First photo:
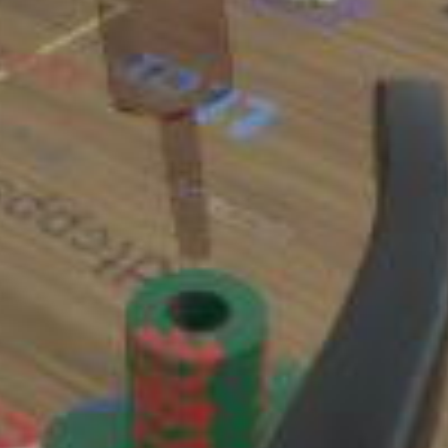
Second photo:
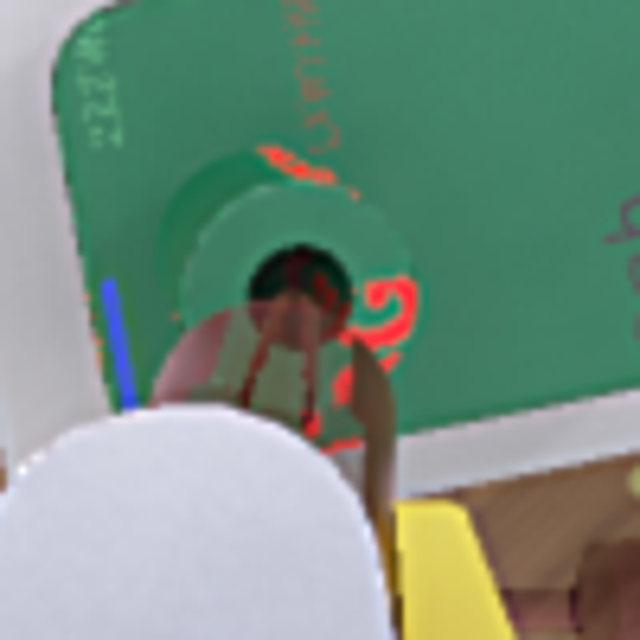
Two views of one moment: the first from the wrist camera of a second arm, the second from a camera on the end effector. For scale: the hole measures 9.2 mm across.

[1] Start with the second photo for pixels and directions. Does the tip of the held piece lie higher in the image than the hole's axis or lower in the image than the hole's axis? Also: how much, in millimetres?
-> Lower, 0.1 mm
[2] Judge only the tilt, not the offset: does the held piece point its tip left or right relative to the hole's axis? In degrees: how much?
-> Right, 11.7 degrees
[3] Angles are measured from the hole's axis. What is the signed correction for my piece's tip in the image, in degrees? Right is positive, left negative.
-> -11.7°
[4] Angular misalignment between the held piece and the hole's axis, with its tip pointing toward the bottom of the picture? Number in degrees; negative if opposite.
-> -6.4
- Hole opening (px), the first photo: (197, 310)
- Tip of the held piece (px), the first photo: (195, 254)
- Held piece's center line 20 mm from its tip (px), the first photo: (176, 119)
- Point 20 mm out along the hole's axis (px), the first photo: (199, 189)
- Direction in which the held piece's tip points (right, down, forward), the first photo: [0.14, 0.97, 0.21]
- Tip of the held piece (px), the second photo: (293, 317)
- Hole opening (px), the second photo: (300, 298)
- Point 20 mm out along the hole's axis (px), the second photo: (341, 343)
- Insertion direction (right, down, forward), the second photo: [-0.13, -0.12, 0.98]
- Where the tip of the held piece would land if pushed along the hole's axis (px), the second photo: (279, 300)
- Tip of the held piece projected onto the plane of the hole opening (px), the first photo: (195, 302)
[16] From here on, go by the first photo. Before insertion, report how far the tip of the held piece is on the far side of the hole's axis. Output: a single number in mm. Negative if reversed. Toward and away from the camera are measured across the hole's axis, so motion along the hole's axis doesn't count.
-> 1.8
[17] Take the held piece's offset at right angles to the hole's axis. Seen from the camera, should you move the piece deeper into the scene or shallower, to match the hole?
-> Shallower
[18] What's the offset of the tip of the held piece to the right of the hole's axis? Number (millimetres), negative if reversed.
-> -0.4
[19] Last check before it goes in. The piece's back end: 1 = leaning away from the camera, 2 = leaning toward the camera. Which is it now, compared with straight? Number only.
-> 1
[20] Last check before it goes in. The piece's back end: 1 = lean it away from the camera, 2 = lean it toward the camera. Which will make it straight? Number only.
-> 2
